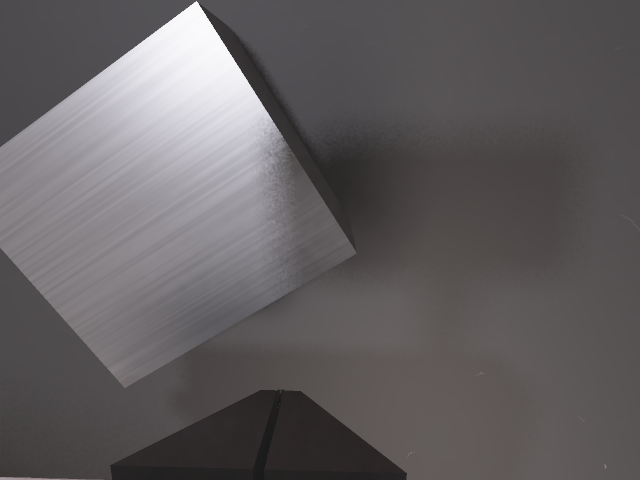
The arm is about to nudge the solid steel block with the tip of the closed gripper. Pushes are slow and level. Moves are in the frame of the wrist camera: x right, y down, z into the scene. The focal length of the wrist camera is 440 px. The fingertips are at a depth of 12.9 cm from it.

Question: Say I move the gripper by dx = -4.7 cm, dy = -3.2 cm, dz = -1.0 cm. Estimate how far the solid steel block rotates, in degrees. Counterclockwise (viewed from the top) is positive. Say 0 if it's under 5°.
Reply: -32

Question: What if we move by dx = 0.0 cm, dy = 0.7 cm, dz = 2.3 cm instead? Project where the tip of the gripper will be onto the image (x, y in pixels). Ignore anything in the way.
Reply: (286, 396)
